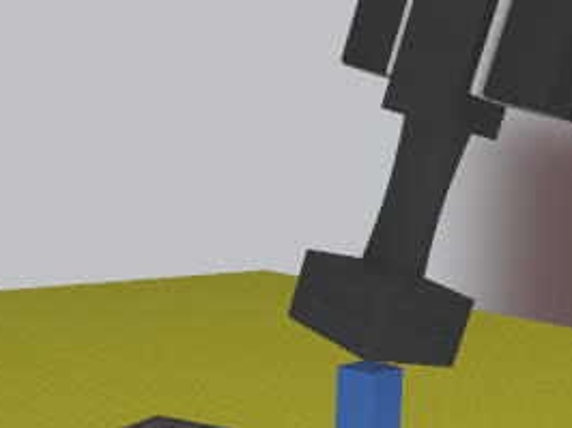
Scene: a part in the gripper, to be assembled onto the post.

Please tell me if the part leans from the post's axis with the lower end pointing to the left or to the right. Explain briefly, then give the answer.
Lower end at (369, 341)
30 mm back along its center line: (435, 131)
If it were straight, that would be at (377, 122)
The difference has a component of 58.2 px to the right
At about 7.53 px/mm, that's 58.2 / 7.53 = 7.7 mm
Its upper end leans asin(7.7 / 30) = 15° that way, so its lower end points to the left
Final answer: left
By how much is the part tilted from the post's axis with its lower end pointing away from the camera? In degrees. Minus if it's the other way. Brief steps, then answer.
If it were straight, the part would be seen about 79° from end-on
It's seen about 78° from end-on
Its upper end leans 79 - 78 = 1° nearer to the camera, so its lower end points further from the camera
Final answer: 1
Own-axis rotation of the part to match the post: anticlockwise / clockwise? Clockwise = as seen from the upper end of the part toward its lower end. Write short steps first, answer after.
Across its lower end, its midline runs from (330, 320) to (411, 365)
Matched to the post, that would run from (324, 319) to (417, 365)
So it's rolled about 8° clockwise
Final answer: anticlockwise
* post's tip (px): (370, 366)
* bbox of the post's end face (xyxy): [336, 359, 404, 374]
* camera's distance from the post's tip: 14.0 cm
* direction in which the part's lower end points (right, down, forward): [-0.27, 0.94, 0.21]
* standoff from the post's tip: 3.2 mm
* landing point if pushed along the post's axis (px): (368, 363)
